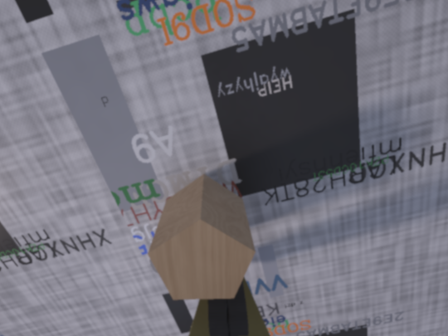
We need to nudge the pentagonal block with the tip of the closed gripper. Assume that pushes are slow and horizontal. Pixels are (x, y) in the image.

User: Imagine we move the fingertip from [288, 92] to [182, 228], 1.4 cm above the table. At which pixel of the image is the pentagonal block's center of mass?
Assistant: [203, 233]

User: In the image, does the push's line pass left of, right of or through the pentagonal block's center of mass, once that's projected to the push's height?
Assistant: Left of it

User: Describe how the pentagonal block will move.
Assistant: It slides, and turns counterclockwise by about 40° (seen from above).
